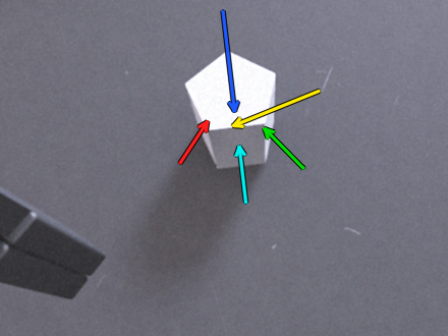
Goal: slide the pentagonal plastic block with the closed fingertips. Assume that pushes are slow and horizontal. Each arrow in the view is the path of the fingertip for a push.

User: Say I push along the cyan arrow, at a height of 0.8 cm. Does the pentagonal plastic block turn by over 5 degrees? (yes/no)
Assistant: no
